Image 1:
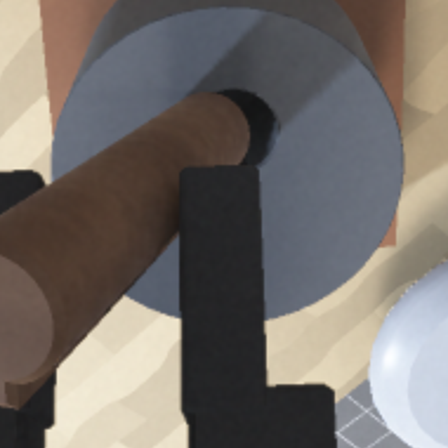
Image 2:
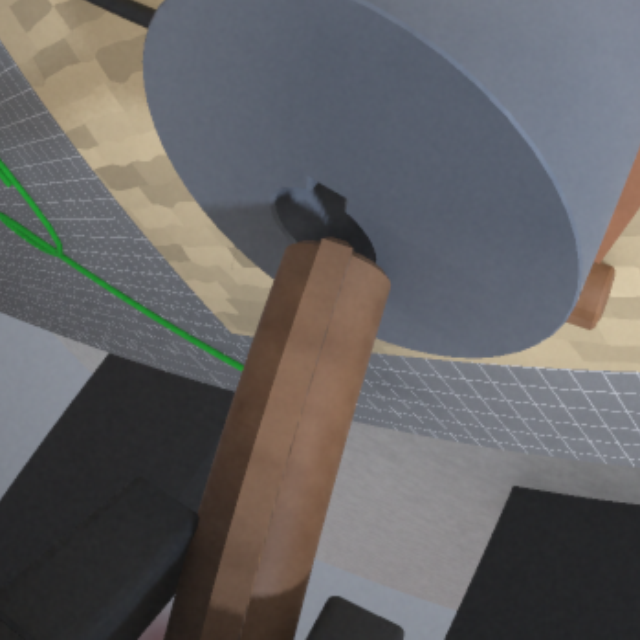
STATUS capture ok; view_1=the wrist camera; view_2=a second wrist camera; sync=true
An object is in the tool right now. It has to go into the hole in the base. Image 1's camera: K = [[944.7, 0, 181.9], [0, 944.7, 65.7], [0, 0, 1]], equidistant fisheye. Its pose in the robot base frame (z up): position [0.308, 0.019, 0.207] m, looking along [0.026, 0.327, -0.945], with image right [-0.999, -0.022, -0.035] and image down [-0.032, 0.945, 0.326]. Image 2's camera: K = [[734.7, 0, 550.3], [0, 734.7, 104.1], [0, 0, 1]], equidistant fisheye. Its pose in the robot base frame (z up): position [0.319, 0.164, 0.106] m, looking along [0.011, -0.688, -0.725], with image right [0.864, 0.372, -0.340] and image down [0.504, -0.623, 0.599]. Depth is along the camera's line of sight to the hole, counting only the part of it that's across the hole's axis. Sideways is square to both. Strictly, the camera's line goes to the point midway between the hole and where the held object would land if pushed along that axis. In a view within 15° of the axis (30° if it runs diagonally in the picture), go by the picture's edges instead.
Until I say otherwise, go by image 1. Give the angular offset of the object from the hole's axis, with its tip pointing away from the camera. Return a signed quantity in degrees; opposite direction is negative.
11

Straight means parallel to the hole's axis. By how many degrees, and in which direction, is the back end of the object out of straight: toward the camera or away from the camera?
11°, toward the camera

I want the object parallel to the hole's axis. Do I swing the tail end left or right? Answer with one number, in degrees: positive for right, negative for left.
13

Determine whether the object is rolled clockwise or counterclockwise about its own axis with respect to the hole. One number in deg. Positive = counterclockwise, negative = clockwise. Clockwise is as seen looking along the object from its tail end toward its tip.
0

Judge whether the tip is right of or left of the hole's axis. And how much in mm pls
left, 4 mm
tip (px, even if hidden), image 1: (208, 133)
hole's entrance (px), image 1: (232, 132)
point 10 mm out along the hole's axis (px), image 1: (233, 157)
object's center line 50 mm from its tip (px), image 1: (104, 220)
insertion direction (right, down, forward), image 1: [0.04, -0.33, 0.94]
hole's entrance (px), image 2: (321, 233)
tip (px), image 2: (339, 263)
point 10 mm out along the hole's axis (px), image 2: (279, 291)
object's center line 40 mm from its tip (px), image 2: (246, 569)
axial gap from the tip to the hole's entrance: 2 mm
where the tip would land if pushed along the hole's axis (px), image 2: (347, 252)
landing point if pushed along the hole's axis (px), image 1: (208, 128)
